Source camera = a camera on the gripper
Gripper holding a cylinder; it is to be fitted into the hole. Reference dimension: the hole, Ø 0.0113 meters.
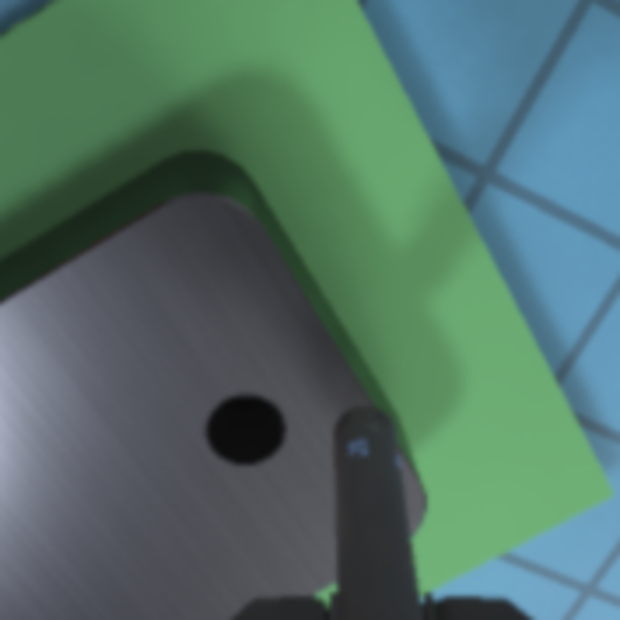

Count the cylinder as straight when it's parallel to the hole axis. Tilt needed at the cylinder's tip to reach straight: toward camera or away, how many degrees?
Toward, 6°
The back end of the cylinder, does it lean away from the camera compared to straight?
No
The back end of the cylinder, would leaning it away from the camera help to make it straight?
Yes
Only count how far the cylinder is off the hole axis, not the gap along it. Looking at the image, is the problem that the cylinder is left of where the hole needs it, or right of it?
It's right of it.
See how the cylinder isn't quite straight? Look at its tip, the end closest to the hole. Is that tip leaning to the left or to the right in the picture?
Right
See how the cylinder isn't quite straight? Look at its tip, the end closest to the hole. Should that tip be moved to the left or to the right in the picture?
Left
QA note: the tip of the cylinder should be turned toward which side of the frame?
Left
